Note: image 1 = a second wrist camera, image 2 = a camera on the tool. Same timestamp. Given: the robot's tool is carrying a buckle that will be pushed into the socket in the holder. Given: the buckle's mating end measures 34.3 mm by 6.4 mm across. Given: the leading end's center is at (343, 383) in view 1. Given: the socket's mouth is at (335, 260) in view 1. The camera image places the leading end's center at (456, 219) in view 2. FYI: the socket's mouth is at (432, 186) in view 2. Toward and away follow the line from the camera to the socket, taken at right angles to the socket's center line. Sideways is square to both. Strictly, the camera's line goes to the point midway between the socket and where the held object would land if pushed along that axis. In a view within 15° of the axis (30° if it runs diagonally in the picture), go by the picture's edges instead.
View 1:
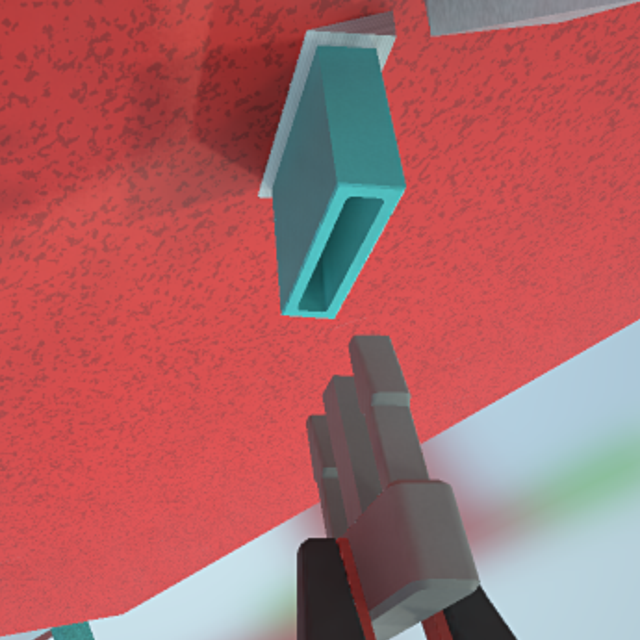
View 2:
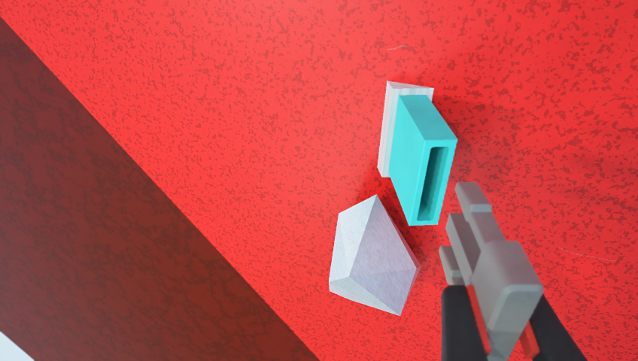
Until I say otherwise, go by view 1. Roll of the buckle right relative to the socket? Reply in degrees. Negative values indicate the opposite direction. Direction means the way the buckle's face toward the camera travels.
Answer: -1
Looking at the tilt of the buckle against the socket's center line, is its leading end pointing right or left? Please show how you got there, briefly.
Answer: Leading end at (343, 383)
30 mm back along its center line: (378, 539)
If it were straight, that would be at (363, 541)
The difference has a component of 15.6 px right
At about 6.53 px/mm, that's 15.6 / 6.53 = 2.4 mm
Its back end leans asin(2.4 / 30) = 5° that way, so its leading end points left
=> Left
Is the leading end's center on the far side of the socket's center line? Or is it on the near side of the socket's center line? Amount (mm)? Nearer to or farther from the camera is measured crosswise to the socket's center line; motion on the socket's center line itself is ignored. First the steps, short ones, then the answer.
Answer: View 1: leading end at (343, 383), socket at (335, 260)
View 2: leading end at (456, 219), socket at (432, 186)
Let g be the gap along the axis, d the offset away from view 1's camera, and s the offset to the right in view 1
s ≈ -1.5 mm
In view 1 it looks 22.9 mm out along the axis: 0.78 g + 0.63 d = 22.9
In view 2 it looks 13.2 mm out along the axis: 0.65 g - 0.75 d - 0.12 s = 13.2
Solving: g = 25.5 mm, d = 4.8 mm
=> 4.8 mm to the far side
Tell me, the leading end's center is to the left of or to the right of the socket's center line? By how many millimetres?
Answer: 1.5 mm left
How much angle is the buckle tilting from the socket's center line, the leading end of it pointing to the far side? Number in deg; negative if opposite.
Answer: +1
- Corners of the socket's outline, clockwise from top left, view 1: (347, 196), (386, 198), (326, 312), (295, 310)
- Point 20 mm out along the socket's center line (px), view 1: (346, 344)
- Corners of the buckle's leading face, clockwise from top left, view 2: (456, 181), (477, 182), (456, 252), (438, 252)
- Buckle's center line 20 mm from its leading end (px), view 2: (475, 266)
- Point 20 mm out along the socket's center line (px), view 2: (449, 219)
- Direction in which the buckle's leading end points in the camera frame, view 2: [-0.01, -0.61, 0.80]
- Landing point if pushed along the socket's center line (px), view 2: (433, 175)
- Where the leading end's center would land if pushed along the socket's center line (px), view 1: (330, 276)
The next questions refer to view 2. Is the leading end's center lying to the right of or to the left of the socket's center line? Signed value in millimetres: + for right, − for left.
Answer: +2.2
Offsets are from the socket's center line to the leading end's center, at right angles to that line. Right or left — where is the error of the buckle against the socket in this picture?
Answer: Right
